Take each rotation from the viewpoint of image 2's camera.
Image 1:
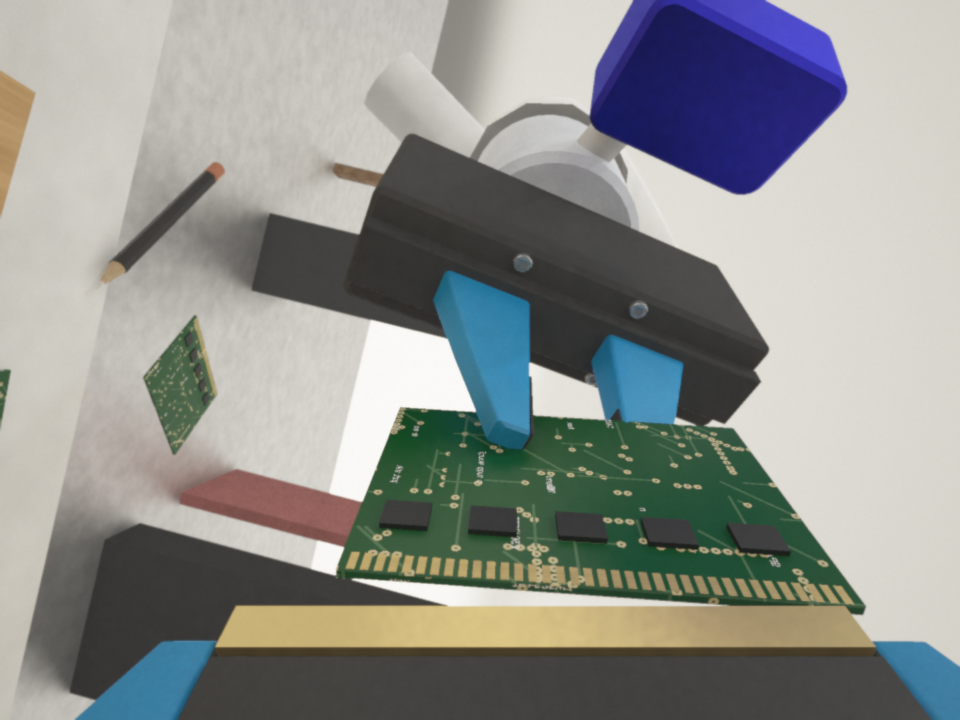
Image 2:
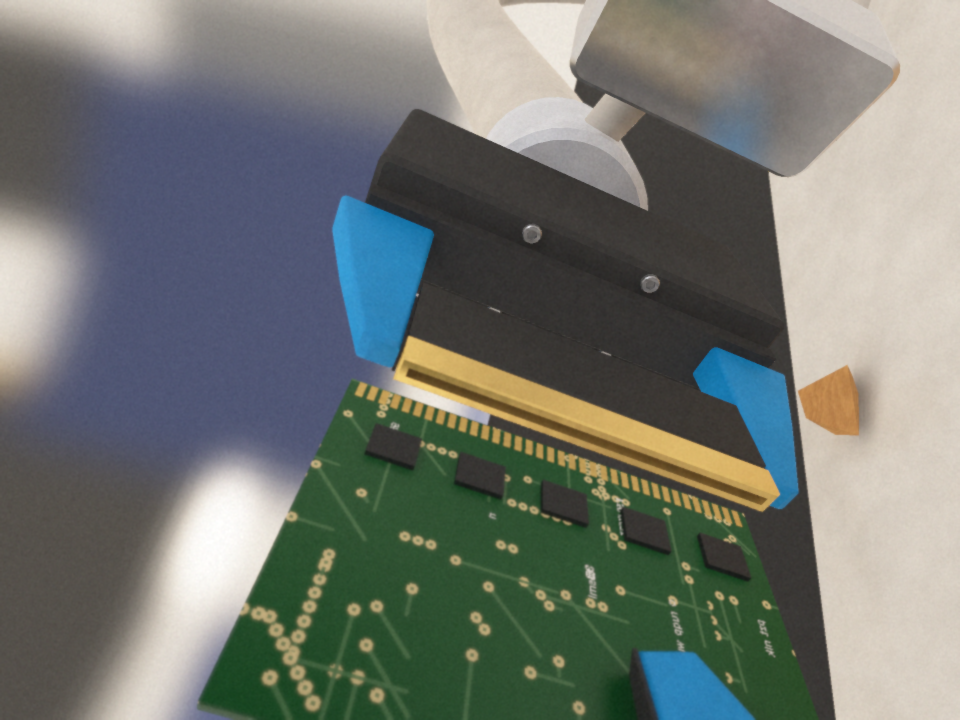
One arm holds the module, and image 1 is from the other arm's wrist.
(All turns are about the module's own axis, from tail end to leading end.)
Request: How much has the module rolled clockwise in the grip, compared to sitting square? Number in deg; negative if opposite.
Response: 20
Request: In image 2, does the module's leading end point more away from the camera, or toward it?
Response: away
